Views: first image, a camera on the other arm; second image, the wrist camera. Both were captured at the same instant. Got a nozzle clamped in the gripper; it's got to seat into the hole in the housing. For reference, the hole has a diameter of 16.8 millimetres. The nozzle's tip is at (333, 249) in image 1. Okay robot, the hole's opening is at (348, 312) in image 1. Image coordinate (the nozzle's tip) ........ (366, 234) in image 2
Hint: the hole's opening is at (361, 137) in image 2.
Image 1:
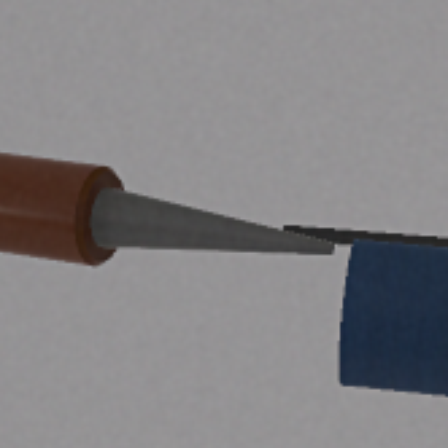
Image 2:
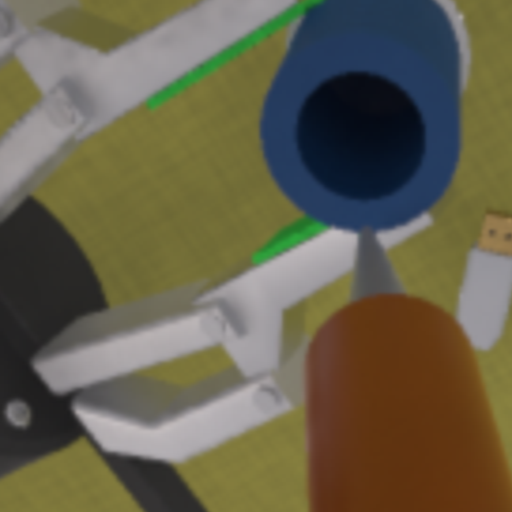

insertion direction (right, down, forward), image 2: [-0.04, -0.52, 0.86]
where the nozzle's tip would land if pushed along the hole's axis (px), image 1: (351, 250)
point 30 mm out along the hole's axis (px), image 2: (344, 216)
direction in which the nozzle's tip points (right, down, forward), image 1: [0.97, 0.15, -0.18]
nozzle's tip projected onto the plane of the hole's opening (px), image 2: (368, 226)
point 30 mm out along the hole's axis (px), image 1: (181, 296)
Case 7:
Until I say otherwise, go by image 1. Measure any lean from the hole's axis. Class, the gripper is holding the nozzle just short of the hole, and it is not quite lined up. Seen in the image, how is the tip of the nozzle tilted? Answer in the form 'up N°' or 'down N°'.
down 2.9°
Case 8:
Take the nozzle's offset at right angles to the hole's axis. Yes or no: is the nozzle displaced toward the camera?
Yes
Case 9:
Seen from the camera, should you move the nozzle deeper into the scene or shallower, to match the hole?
Deeper
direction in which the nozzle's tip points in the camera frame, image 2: [-0.15, -0.51, 0.85]
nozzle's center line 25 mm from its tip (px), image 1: (194, 229)
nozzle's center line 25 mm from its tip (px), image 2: (379, 308)
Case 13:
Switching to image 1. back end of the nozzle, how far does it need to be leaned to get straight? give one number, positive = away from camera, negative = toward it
-6.0°
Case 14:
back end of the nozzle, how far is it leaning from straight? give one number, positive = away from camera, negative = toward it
+6.0°
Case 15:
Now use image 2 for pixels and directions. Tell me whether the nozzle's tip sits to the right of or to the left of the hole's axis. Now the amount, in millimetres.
right, 3.0 mm
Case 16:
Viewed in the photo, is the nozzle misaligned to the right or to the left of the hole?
Right
